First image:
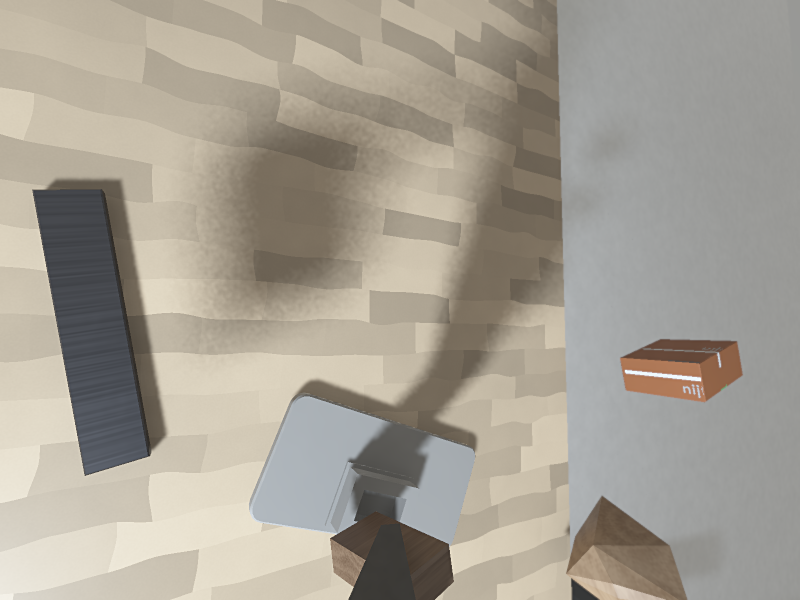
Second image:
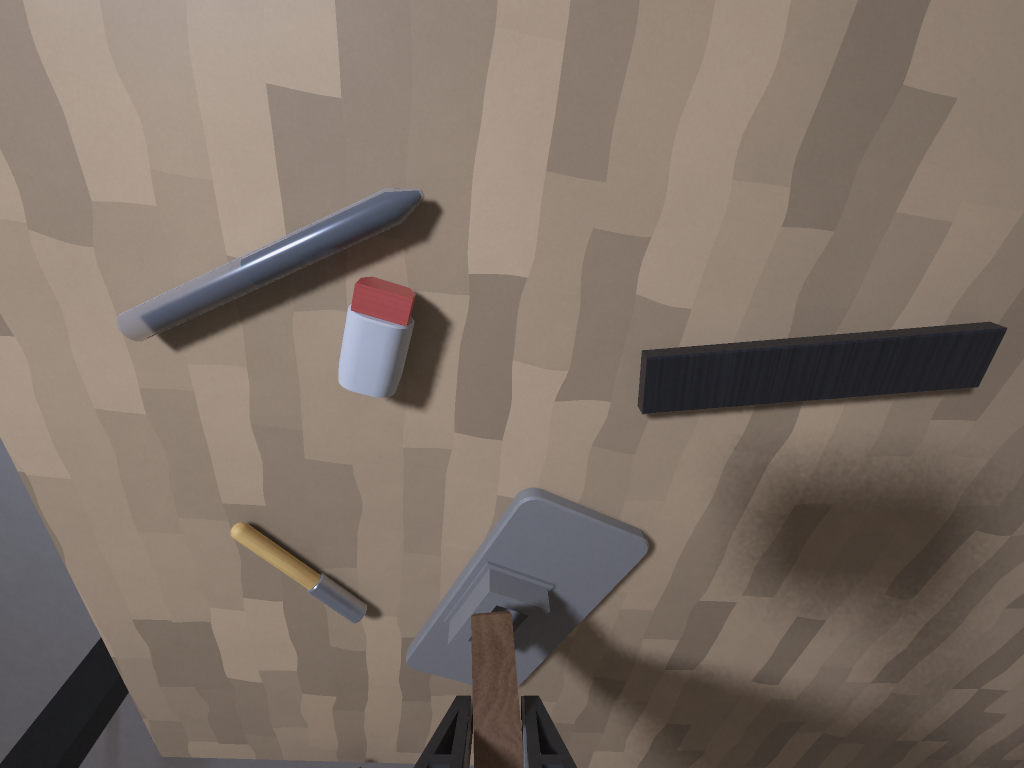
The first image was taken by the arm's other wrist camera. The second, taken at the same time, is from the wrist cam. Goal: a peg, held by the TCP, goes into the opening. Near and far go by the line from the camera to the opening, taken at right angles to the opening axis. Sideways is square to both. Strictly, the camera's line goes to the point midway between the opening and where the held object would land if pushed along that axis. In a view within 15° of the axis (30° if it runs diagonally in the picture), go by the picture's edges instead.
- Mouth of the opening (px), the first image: (381,509)
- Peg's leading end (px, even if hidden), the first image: (354,539)
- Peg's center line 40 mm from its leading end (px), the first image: (415,574)
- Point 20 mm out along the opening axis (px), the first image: (399,528)
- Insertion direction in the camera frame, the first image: [-0.48, 0.07, 0.88]
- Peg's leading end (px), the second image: (491,624)
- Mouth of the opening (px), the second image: (497,628)
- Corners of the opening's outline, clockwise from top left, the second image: (496,605), (528,615), (498,650), (467,641)
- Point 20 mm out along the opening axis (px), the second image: (498,678)
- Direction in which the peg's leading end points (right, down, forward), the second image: [-0.08, -0.69, 0.72]
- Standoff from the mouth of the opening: 10.7 mm
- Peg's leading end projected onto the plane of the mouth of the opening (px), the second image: (491,598)
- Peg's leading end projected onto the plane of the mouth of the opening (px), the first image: (346,528)
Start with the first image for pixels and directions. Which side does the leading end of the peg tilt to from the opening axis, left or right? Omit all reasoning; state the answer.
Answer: Left
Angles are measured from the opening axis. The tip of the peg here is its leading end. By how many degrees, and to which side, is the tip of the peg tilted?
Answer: 14° to the left
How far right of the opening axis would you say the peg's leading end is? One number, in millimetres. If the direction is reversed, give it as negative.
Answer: -17.6
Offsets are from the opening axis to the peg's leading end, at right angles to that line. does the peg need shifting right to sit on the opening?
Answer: yes
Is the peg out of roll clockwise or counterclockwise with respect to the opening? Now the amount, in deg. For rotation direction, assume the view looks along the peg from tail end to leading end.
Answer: Counterclockwise, 28 degrees
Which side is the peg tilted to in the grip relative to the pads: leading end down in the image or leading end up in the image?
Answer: Down
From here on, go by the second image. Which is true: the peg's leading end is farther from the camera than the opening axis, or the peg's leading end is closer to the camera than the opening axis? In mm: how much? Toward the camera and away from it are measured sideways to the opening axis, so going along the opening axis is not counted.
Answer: Closer, 19.3 mm
